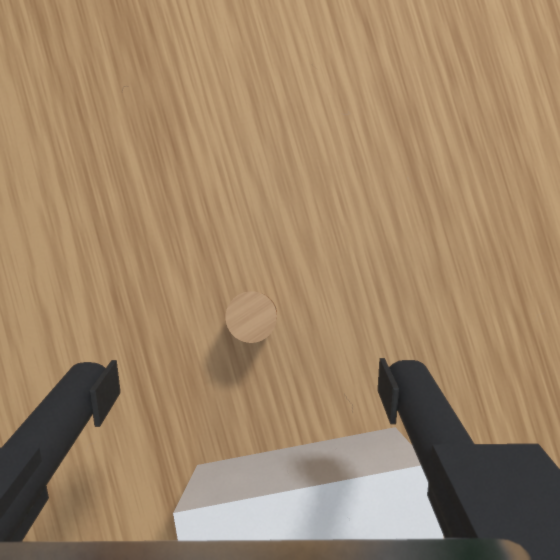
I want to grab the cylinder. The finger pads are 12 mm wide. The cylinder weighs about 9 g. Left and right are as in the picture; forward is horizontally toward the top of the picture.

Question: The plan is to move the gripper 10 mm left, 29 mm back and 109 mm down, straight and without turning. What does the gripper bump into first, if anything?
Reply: The box

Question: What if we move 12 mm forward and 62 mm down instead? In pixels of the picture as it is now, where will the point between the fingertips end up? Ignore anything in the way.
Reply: (257, 327)

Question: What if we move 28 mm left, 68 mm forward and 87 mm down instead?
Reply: (205, 213)
